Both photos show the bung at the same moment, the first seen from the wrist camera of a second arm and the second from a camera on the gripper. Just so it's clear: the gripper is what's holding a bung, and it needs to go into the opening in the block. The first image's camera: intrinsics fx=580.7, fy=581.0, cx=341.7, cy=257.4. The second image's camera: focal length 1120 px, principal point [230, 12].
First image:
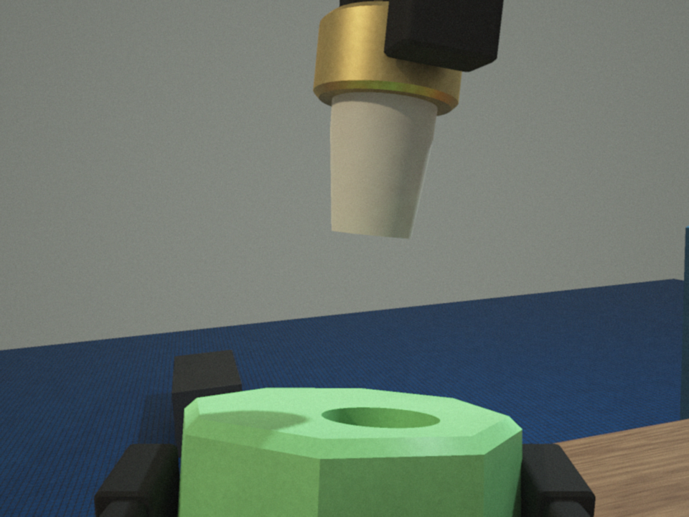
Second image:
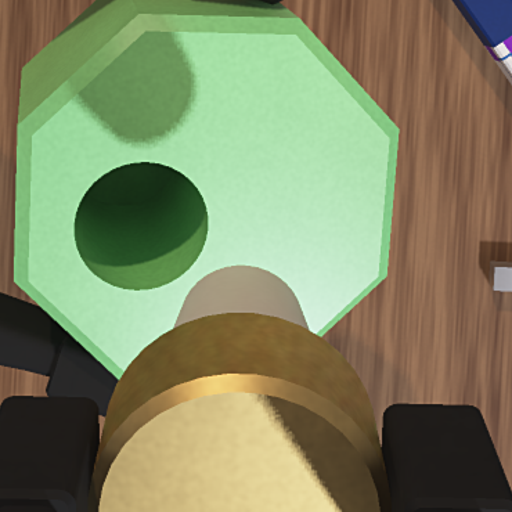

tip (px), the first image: [371, 234]
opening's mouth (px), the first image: [380, 416]
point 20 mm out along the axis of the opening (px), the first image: [384, 283]
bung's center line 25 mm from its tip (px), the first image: [386, 84]
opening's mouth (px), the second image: [141, 226]
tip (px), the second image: [241, 323]
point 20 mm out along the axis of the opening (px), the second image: [156, 289]
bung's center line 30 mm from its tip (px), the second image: [239, 488]
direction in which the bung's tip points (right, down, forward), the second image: [0.01, -0.18, 0.98]
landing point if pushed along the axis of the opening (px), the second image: [204, 228]
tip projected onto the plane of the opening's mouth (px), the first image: [365, 407]

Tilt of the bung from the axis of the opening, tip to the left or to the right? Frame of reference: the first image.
left

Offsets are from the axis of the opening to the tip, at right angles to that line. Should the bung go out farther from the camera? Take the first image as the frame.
No

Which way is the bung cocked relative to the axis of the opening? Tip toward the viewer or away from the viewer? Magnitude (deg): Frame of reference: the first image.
away, 9°

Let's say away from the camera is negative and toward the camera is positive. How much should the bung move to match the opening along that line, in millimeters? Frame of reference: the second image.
+3.0 mm

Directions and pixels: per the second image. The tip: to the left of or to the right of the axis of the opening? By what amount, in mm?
right, 7.8 mm
